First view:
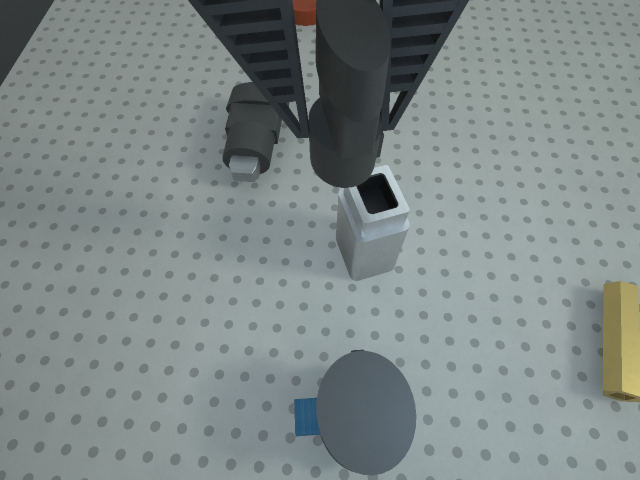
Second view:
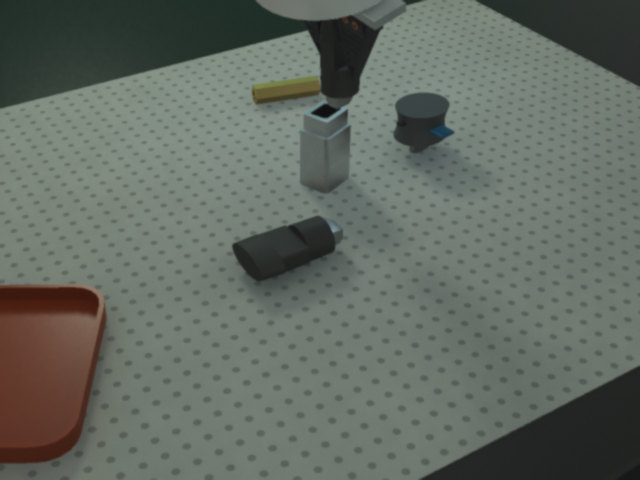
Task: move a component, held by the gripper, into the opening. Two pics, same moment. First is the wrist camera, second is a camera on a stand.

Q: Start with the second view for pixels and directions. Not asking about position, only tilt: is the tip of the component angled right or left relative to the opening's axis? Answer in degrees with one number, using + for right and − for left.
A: -1
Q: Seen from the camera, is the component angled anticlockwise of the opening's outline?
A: No
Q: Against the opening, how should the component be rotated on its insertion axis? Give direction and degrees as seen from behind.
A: Anticlockwise 5°
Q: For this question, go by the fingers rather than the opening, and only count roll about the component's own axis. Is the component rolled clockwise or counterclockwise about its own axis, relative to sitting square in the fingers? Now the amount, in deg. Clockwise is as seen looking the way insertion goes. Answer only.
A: 10° counterclockwise
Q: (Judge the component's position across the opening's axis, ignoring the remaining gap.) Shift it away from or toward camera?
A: Away
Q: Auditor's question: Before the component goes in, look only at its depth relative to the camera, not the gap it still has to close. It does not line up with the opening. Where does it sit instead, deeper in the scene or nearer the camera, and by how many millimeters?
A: Nearer the camera, 11 mm
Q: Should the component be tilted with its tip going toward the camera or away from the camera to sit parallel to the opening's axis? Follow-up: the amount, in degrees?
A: 1° away
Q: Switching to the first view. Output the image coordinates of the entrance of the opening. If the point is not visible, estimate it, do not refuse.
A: (376, 193)
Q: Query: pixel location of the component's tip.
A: (341, 174)
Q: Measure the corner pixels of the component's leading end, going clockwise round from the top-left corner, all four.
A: (328, 164), (347, 161), (354, 184), (334, 188)
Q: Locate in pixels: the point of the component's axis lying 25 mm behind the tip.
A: (344, 125)
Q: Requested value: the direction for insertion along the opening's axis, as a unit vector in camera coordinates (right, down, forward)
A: [0.01, 0.47, 0.88]
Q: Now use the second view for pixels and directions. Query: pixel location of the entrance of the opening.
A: (325, 110)
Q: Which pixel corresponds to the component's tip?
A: (339, 104)
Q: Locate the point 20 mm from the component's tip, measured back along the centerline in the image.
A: (340, 73)
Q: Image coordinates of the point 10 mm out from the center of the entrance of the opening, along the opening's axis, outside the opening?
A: (326, 96)
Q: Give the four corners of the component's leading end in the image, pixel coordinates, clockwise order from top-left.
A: (329, 105), (340, 99), (349, 103), (338, 109)
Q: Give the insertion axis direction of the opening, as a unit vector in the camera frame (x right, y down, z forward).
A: [-0.01, 0.81, 0.59]
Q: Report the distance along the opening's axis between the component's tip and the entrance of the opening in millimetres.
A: 11 mm
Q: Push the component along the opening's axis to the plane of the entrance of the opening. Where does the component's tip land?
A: (338, 120)
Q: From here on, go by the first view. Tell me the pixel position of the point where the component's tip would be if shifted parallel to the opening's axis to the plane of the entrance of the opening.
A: (340, 191)
